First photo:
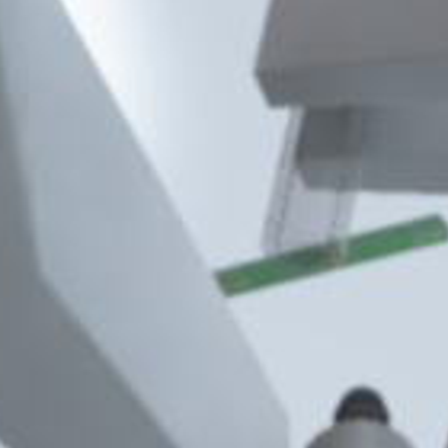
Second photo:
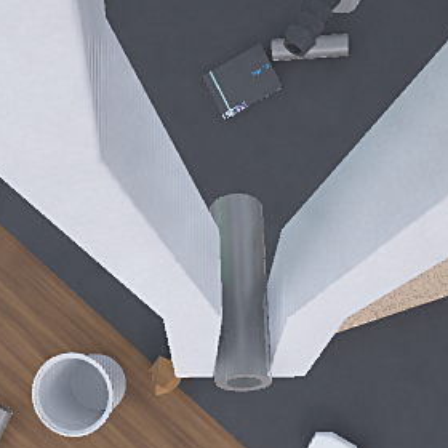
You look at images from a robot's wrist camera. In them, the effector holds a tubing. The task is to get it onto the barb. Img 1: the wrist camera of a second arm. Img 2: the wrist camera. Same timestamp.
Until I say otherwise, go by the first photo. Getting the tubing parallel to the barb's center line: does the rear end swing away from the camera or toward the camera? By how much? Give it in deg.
Away, 33.9°
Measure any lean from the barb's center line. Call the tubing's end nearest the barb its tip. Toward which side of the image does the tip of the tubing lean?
Left
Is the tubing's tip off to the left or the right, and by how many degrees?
The left, 7.0°
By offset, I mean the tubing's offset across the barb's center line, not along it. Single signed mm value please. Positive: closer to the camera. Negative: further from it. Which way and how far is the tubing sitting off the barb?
2.5
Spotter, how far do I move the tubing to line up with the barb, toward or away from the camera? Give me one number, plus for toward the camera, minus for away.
-2.5 mm
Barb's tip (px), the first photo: (361, 405)
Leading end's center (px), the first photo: (300, 254)
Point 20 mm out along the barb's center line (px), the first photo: (365, 315)
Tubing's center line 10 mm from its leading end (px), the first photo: (316, 181)
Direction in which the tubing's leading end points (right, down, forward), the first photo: [-0.21, 0.94, -0.28]
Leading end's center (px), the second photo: (236, 206)
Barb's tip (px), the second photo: (294, 48)
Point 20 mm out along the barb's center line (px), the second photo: (241, 140)
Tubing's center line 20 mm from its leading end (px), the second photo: (240, 302)
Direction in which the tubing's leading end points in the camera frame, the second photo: [-0.01, -0.93, 0.37]
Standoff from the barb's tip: 29.7 mm
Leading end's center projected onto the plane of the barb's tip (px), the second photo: (311, 75)
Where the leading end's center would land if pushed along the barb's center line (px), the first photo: (286, 380)
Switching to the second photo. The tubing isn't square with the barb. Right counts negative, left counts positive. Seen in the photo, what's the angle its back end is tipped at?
-27.6°
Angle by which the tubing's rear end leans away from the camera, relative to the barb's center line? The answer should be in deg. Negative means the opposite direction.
-21.6
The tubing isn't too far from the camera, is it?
Yes, it is.
